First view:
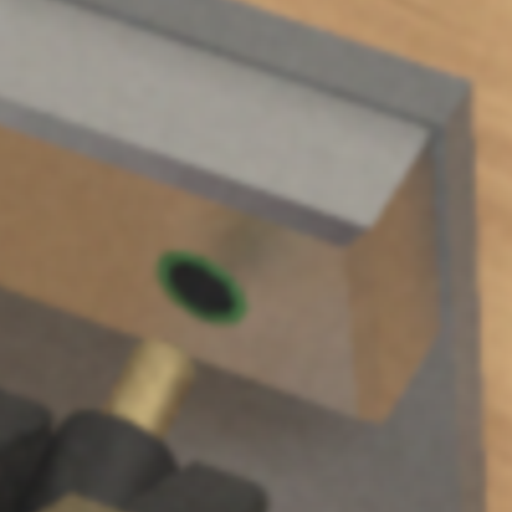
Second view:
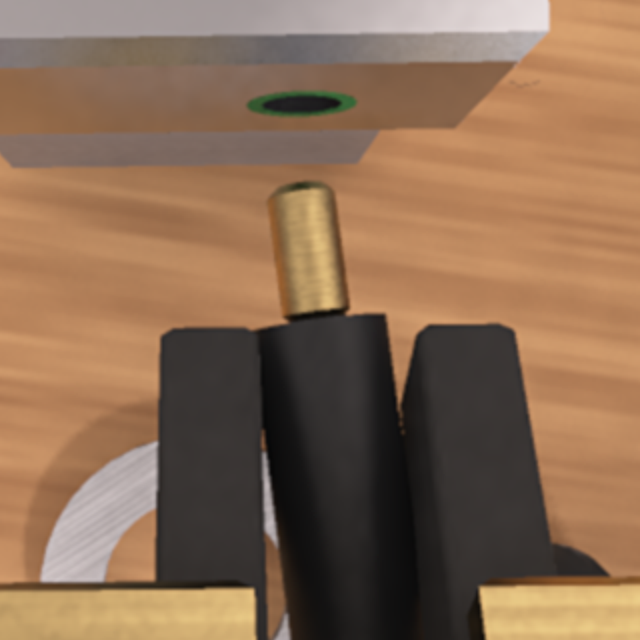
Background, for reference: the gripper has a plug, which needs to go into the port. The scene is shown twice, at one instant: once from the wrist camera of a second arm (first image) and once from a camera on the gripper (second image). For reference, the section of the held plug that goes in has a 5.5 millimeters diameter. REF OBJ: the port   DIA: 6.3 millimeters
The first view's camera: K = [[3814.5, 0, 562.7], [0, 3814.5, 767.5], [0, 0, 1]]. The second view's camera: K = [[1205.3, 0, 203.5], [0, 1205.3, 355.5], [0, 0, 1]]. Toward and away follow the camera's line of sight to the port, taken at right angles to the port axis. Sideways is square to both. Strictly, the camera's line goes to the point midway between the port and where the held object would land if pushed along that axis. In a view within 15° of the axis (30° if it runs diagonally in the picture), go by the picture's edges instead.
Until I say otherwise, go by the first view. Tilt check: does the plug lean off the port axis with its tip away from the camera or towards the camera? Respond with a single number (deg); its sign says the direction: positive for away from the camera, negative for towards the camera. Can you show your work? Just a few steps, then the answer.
If it were straight, the plug would be seen about 58° from end-on
It's seen about 55° from end-on
Its back end leans 58 - 55 = 3° towards the camera, so its tip points away from the camera
So: 3

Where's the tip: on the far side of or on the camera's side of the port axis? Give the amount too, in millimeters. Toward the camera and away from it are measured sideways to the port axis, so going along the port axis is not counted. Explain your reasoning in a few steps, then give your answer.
The first view: tip at (168, 356), port at (201, 288)
The second view: tip at (299, 186), port at (301, 104)
Let g be the gap along the axis, d the offset away from the first view's camera, and s the offset to the right in the first view
s ≈ 0.8 mm
In the first view it looks 6.2 mm out along the axis: 0.84 g + 0.54 d = 6.2
In the second view it looks -0.3 mm across the axis (right is positive): -0.49 d + 0.87 s = -0.3
Solving: g = 6.1 mm, d = 2.0 mm
So: 2.0 mm to the far side

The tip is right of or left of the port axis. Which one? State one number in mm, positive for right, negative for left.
0.8

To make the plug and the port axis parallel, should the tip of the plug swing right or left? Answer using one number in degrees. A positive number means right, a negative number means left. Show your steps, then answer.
Tip at (168, 356)
10 mm back along its center line: (123, 446)
If it were straight, that would be at (110, 443)
The difference has a component of 12.1 px right
At about 12.41 px/mm, that's 12.1 / 12.41 = 1.0 mm
Its back end leans asin(1.0 / 10) = 6° that way, so its tip points left
So: 6

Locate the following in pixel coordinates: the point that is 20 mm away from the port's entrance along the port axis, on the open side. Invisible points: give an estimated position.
(85, 463)

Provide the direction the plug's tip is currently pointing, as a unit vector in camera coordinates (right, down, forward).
[0.31, -0.79, 0.53]

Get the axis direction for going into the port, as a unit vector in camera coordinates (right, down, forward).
[0.42, -0.76, 0.49]

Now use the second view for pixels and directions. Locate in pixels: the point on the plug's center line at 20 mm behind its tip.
(332, 435)

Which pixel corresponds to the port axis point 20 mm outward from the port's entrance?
(305, 360)

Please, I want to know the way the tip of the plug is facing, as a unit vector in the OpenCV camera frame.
[-0.13, -0.99, 0.04]

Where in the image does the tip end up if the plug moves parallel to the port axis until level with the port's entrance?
(298, 110)

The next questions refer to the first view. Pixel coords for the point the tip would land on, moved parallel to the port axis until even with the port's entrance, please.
(202, 304)

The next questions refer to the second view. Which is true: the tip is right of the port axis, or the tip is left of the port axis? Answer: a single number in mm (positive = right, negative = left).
-0.3
